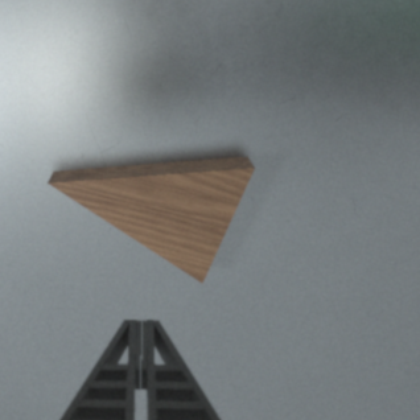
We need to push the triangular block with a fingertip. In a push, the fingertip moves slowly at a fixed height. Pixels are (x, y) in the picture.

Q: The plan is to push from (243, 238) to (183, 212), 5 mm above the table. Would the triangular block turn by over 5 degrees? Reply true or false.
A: false
